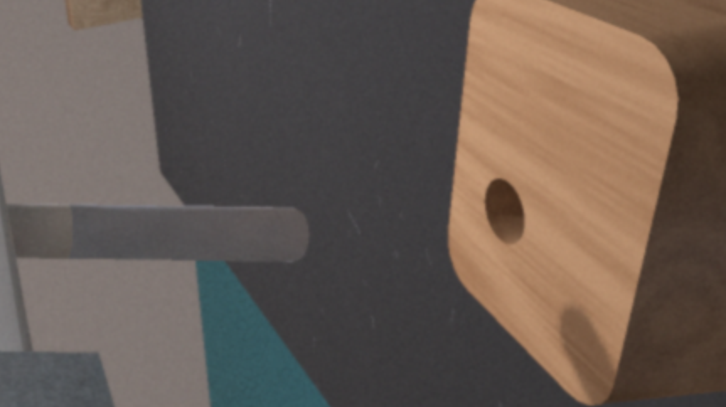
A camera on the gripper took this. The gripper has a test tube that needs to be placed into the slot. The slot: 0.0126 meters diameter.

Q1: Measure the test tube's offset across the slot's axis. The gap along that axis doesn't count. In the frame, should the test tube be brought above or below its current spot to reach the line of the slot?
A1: Below
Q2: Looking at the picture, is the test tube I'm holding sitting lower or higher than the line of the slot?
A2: higher
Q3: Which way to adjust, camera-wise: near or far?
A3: Far.
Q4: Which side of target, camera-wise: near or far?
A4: Near.
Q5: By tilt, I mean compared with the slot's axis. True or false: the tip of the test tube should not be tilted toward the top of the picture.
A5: False
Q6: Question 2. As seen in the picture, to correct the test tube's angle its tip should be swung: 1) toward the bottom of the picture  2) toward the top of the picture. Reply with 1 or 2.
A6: 2
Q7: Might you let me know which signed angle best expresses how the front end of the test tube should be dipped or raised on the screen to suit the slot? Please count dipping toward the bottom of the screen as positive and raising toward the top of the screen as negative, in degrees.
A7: -9°
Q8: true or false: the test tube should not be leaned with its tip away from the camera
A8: true
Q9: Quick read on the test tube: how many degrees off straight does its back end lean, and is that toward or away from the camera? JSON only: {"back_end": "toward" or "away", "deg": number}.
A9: {"back_end": "toward", "deg": 9}
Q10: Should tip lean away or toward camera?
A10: toward
